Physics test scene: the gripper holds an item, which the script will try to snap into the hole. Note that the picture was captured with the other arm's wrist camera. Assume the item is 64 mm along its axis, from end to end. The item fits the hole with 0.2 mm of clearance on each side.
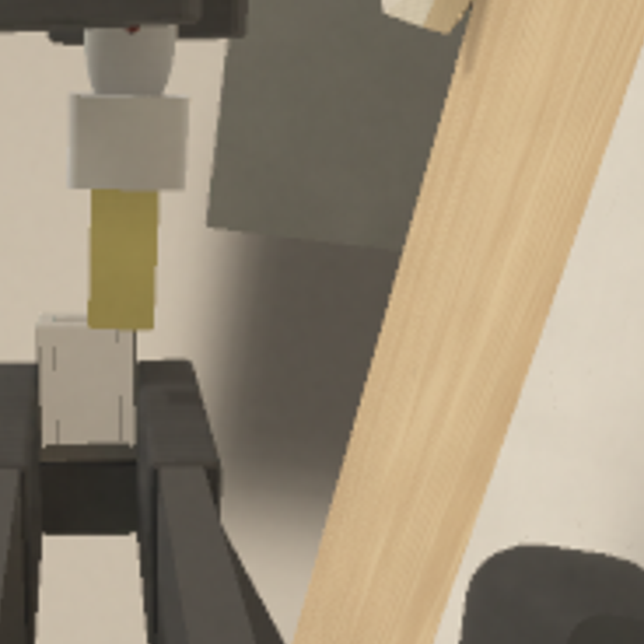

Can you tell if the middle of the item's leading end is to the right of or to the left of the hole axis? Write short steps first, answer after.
Tip at [120, 326], hole at [86, 318]
Gap along the axis ≈ 0.4 mm
Pushed straight in, it lands at [120, 329]
Its miss has a component of 33.8 px to the right
Scale that way ≈ 7.78 px/mm
Offset = 33.8 / 7.78 = 4.3 mm
Answer: right
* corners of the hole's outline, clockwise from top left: [54, 315], [117, 314], [119, 320], [53, 321]
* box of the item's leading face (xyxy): [89, 321, 152, 330]
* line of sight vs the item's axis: 77 deg
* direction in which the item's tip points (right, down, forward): [-0.02, 0.95, 0.32]
